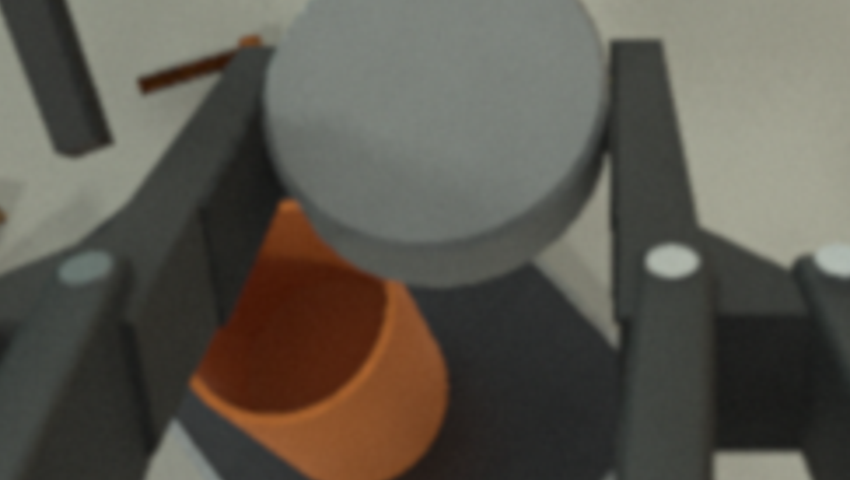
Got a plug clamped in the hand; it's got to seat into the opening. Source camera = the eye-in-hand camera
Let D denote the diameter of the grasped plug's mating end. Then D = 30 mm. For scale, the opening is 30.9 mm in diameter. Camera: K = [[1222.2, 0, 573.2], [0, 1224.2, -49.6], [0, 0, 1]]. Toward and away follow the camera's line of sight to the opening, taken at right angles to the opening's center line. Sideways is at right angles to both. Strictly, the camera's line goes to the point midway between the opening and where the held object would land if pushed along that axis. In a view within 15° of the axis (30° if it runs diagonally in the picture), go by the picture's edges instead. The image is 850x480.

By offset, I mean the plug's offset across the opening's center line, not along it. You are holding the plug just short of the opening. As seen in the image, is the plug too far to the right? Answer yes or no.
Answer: Yes

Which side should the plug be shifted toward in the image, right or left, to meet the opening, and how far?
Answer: Left, 31 mm

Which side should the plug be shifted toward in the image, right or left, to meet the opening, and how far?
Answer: Left, 31 mm
